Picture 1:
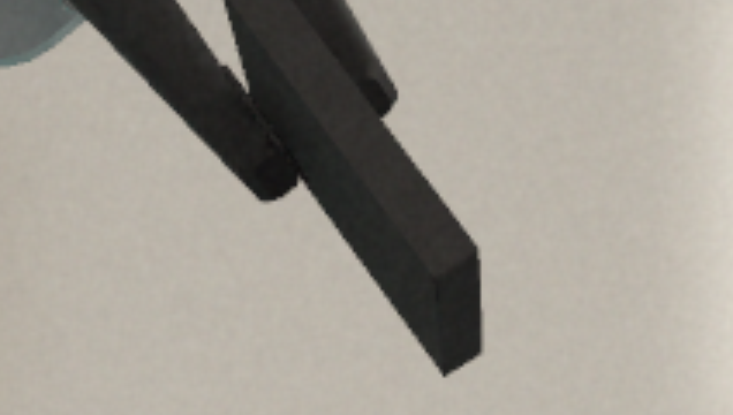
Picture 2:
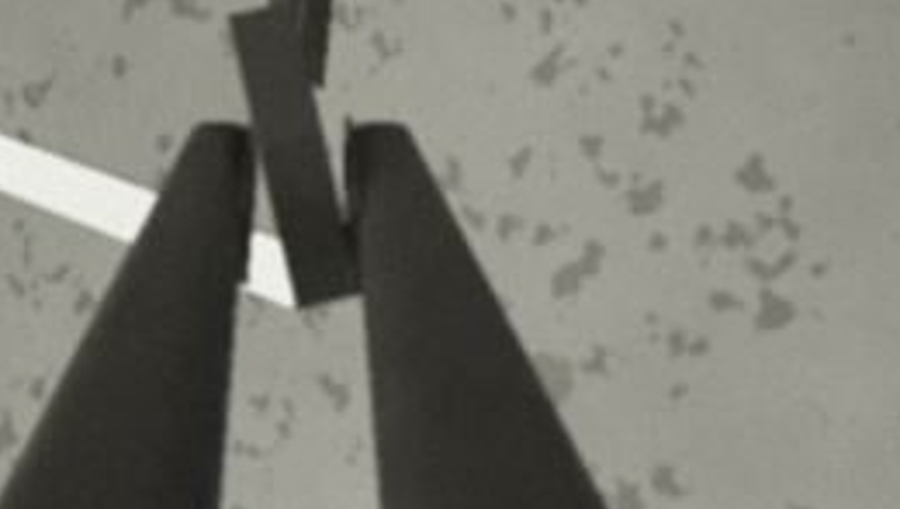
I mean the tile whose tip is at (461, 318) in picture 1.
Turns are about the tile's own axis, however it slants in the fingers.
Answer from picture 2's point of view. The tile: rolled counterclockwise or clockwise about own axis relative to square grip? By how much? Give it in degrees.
Counterclockwise, 13 deg
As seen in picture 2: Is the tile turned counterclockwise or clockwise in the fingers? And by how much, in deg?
Counterclockwise, 13 deg
